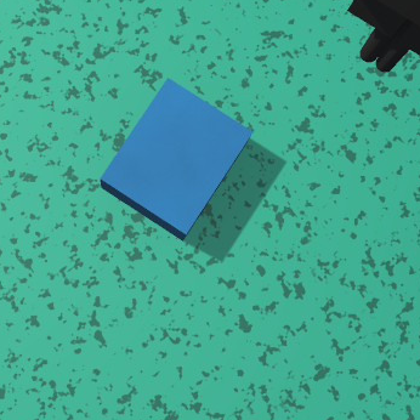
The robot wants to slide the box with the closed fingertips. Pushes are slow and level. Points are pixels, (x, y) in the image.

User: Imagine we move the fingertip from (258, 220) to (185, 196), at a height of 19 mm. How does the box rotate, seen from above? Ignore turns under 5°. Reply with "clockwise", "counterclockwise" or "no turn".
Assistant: clockwise
